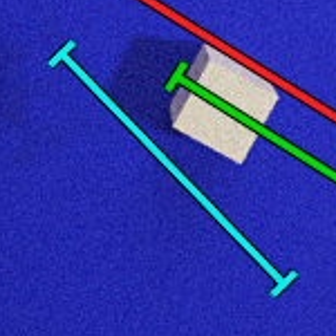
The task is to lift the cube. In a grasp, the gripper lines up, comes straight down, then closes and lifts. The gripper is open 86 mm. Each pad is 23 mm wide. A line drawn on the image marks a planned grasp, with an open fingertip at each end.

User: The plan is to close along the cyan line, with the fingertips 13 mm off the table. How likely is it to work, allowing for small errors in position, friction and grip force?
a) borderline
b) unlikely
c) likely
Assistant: b
